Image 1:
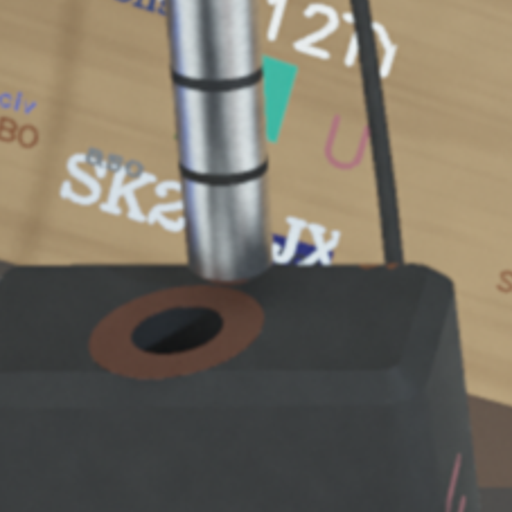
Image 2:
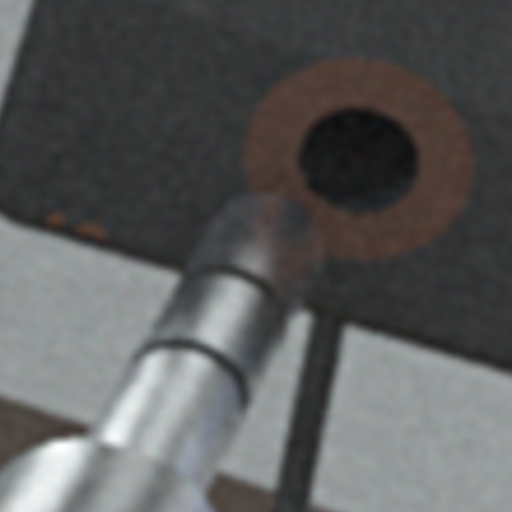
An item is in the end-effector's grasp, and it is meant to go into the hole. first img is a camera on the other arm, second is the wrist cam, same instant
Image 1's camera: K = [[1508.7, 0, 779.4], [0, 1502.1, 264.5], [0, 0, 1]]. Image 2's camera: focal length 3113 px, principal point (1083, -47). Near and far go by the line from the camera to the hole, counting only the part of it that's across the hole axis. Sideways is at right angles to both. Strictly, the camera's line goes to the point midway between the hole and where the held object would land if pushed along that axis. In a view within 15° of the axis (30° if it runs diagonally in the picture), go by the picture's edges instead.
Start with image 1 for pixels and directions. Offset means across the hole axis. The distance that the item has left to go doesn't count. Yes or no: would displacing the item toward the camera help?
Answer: Yes
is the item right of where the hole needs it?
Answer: yes
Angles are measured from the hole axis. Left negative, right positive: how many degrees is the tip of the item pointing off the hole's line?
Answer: -6°
